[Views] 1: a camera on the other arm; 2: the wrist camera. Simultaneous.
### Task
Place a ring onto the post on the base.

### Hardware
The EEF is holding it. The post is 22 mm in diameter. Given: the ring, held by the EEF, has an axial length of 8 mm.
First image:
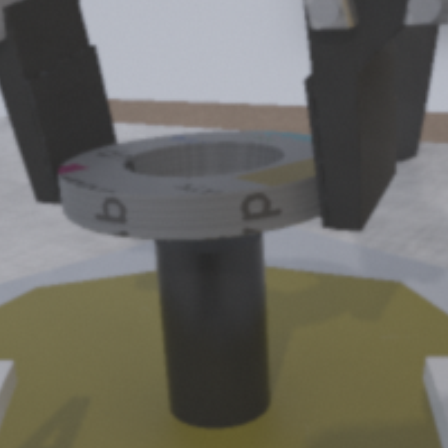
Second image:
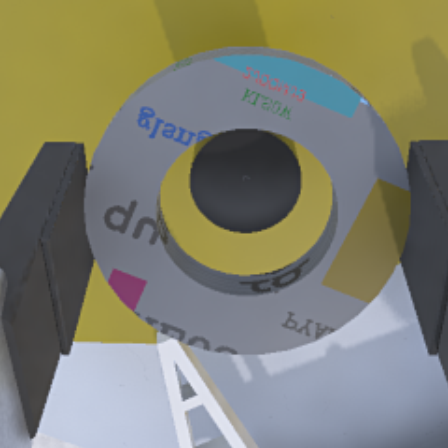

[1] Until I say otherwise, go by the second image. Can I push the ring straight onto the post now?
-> Yes. It's lined up and straight, so guide it straight on.
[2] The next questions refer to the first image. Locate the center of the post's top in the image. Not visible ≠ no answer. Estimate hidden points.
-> [208, 235]
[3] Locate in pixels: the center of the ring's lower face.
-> [205, 195]
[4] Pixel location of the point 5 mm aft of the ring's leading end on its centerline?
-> [204, 171]
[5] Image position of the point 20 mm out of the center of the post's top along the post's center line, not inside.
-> [201, 137]
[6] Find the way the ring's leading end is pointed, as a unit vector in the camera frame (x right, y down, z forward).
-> [0.07, 0.98, 0.21]
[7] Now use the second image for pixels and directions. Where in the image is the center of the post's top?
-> [245, 181]
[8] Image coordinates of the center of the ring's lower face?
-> [246, 198]
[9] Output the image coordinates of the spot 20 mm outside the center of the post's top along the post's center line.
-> [247, 225]
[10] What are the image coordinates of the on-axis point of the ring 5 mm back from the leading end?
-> [246, 209]
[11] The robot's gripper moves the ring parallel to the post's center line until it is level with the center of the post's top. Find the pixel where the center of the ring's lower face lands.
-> [245, 181]
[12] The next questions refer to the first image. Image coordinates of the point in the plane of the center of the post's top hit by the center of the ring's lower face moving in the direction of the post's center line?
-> [208, 235]
